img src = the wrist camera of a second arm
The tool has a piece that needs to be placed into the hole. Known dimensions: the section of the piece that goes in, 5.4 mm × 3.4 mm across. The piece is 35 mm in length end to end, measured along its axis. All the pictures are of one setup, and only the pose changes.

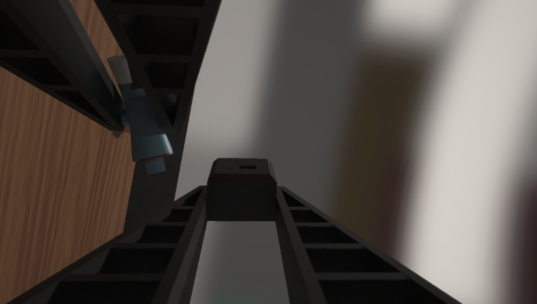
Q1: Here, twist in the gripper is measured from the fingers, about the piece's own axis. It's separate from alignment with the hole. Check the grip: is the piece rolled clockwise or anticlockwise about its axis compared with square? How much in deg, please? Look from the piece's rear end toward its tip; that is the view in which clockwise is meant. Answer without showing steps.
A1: 18° anticlockwise
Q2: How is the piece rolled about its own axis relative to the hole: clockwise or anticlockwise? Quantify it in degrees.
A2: 17° anticlockwise
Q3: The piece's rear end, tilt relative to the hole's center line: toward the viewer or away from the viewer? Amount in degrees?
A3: 7° toward
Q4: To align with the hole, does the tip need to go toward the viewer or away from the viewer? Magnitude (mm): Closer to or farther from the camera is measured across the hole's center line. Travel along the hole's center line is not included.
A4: 10 mm away
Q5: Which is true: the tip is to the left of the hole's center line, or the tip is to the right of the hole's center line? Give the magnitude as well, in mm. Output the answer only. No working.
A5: 30 mm left
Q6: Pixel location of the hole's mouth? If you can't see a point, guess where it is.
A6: (248, 167)
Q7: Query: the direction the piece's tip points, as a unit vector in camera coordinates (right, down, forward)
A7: [0.09, 0.92, 0.38]

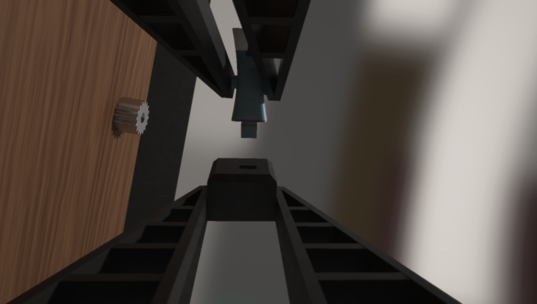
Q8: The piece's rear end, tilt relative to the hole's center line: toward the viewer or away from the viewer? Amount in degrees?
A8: 0°
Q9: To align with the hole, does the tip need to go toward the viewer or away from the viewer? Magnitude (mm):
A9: 0 mm
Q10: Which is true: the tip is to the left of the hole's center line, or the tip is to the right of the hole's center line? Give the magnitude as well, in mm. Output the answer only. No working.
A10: 0 mm
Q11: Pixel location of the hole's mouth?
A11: (248, 167)
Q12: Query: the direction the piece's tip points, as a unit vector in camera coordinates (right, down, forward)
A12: [-0.03, 0.97, 0.24]

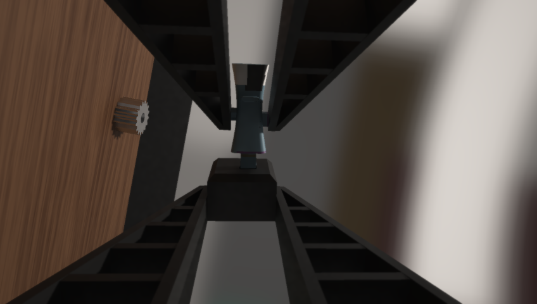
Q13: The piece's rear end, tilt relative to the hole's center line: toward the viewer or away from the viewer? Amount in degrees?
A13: 0°
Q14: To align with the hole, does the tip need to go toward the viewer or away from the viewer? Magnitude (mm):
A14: 0 mm
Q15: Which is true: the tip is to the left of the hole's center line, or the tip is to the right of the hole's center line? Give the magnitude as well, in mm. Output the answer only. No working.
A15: 0 mm
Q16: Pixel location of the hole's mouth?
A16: (248, 167)
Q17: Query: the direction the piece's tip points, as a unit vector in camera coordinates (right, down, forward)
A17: [-0.03, 0.97, 0.24]

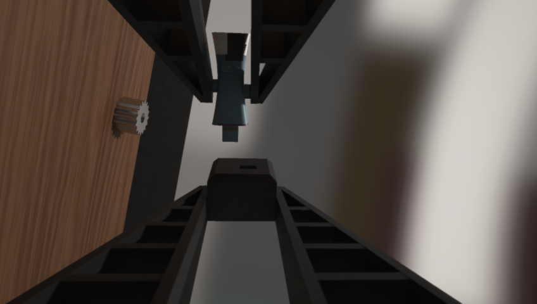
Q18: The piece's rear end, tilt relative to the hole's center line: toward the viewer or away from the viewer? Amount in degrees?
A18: 0°
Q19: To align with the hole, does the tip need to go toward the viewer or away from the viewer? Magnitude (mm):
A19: 0 mm
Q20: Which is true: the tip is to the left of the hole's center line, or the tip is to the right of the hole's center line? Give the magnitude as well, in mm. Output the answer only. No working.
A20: 6 mm left
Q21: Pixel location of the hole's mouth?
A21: (248, 167)
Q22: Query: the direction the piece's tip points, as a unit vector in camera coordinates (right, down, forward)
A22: [-0.03, 0.97, 0.24]

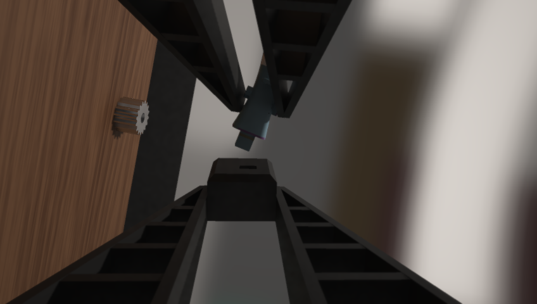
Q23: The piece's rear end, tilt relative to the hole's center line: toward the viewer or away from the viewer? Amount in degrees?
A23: 3° away
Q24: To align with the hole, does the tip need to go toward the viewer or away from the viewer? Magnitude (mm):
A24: 0 mm
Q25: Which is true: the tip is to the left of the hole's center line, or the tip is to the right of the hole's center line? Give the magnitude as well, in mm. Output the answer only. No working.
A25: 2 mm left
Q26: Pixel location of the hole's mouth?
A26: (248, 167)
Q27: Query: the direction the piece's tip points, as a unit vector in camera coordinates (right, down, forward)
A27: [-0.39, 0.91, 0.16]

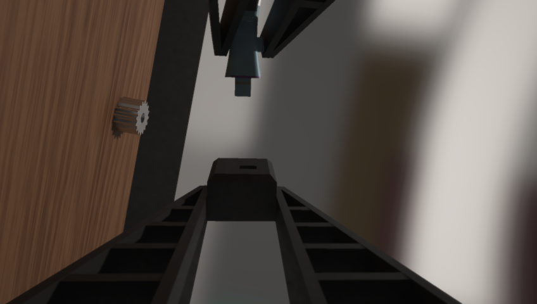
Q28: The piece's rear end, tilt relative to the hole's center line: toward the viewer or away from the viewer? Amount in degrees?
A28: 2° away
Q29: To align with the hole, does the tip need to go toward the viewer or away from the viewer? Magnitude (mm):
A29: 2 mm toward
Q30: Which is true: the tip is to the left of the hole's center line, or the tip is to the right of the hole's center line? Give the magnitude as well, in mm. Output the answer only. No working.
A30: 2 mm left
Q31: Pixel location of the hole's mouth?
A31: (248, 167)
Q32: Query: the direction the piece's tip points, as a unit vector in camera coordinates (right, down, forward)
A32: [-0.03, 0.98, 0.20]

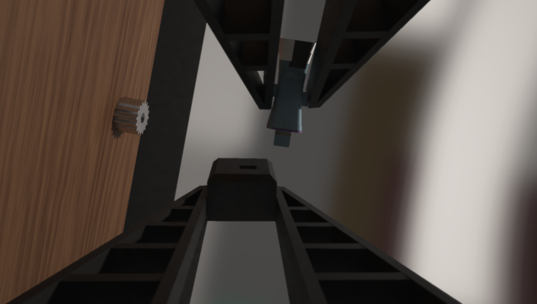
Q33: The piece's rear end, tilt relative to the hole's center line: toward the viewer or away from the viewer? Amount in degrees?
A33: 0°
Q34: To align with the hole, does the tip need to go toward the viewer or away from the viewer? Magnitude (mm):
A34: 1 mm toward
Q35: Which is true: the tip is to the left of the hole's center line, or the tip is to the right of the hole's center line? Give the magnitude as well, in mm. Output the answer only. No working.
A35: 11 mm right
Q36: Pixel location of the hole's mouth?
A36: (248, 167)
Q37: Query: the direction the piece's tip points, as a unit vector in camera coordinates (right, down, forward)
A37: [-0.14, 0.96, 0.24]

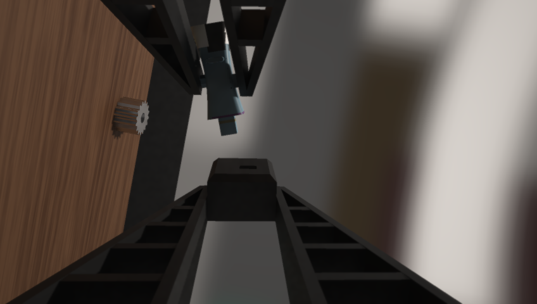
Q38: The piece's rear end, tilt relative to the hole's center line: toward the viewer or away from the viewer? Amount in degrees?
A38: 4° away
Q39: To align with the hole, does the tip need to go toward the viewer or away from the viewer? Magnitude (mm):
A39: 2 mm away
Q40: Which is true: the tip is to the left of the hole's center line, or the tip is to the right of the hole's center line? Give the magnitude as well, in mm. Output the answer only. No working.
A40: 6 mm left
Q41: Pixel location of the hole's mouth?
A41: (248, 167)
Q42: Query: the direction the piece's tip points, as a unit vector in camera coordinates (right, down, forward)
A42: [0.16, 0.97, 0.18]
